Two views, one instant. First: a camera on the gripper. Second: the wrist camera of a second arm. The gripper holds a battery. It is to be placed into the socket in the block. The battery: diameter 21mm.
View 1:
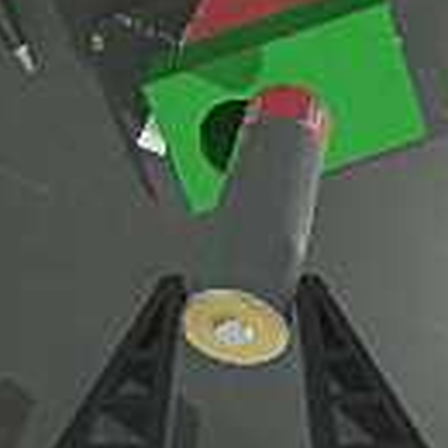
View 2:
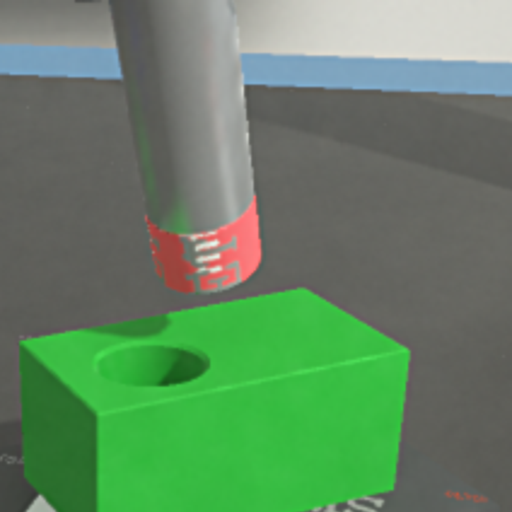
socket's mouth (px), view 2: (151, 362)
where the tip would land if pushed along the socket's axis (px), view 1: (284, 98)

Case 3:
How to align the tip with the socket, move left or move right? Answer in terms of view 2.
left
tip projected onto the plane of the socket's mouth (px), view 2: (204, 338)

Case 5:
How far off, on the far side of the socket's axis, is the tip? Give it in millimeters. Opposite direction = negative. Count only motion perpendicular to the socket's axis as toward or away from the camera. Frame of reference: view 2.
12.9
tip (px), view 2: (207, 261)
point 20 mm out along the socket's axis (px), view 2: (152, 265)
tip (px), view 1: (287, 118)
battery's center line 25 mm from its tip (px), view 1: (271, 180)

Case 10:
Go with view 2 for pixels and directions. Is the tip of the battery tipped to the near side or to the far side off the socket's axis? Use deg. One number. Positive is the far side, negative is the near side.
18

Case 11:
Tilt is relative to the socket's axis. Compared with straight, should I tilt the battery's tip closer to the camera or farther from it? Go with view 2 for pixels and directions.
Closer to the camera.

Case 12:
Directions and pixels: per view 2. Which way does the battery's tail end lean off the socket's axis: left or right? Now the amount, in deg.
8° left

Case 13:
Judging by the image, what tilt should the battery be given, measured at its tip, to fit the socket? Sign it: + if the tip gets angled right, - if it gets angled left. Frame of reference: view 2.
-8°
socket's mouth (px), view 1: (238, 138)
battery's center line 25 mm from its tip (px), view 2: (192, 153)
